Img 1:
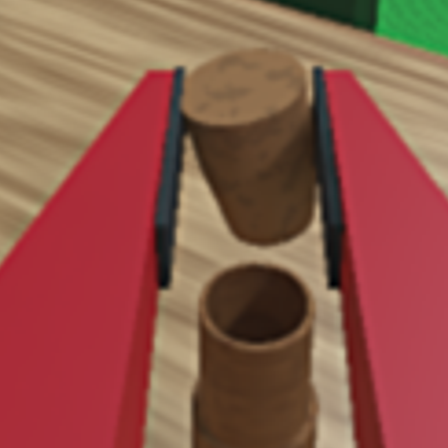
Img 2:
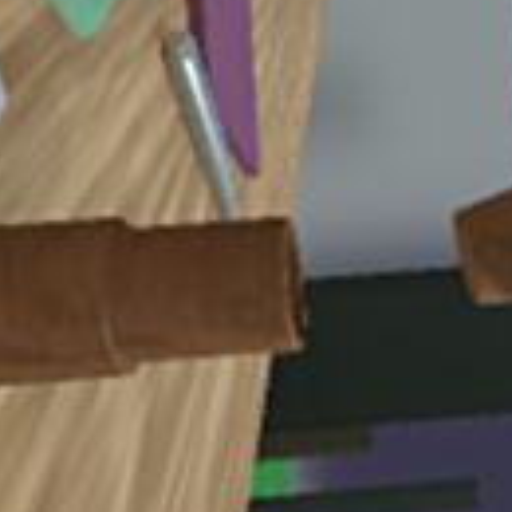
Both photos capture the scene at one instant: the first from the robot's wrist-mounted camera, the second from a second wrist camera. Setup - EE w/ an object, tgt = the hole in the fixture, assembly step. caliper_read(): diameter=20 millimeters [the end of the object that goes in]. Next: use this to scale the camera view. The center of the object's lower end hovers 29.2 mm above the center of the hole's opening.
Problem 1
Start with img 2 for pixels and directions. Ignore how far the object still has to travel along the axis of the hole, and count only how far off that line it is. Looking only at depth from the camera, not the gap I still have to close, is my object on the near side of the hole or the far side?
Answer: It's on the near side.
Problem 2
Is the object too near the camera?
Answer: Yes
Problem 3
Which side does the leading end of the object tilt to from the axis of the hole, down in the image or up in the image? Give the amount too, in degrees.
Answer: Down, 10.2°
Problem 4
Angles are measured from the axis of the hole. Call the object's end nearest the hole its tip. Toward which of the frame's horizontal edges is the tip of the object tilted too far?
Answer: Toward the bottom edge
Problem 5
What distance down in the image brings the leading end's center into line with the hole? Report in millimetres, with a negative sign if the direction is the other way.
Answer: 2
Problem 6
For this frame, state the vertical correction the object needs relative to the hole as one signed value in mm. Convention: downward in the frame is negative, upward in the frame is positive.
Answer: -2 mm
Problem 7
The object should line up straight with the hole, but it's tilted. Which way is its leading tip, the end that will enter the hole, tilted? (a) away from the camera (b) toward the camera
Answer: b
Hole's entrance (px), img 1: (256, 302)
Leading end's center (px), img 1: (271, 213)
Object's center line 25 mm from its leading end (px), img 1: (244, 97)
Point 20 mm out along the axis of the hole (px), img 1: (258, 224)
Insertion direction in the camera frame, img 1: [-0.01, 0.89, 0.45]
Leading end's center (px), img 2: (466, 258)
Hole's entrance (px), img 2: (295, 282)
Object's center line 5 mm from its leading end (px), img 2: (495, 250)
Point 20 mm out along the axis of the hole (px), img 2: (412, 273)
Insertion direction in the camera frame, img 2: [-1.00, 0.08, -0.06]
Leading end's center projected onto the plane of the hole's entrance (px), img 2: (288, 271)
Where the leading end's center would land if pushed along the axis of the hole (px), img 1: (267, 333)
